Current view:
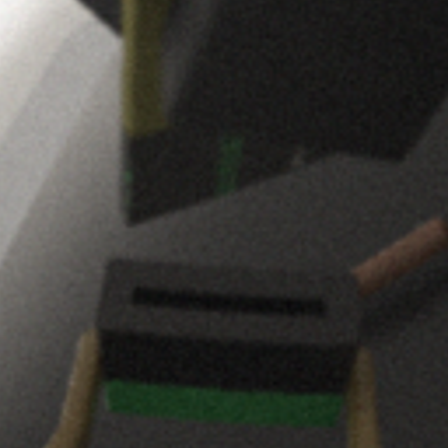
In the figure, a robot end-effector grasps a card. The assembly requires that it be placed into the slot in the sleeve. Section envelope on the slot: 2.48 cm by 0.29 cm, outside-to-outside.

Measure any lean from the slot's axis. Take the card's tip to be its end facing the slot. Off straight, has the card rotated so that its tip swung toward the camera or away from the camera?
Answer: Away from the camera
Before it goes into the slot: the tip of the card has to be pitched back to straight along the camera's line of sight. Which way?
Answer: Toward the lens
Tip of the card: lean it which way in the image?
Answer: Right
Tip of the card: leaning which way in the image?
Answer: Left
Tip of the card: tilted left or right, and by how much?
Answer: Left by 4°
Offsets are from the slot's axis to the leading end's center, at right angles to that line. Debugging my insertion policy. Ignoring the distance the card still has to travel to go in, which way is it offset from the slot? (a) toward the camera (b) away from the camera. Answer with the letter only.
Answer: a
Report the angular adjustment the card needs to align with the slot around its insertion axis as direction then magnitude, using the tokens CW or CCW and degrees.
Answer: CW 31
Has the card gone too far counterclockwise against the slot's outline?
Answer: Yes
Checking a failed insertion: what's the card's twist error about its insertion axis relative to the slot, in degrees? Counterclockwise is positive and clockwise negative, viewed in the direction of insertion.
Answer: 31°
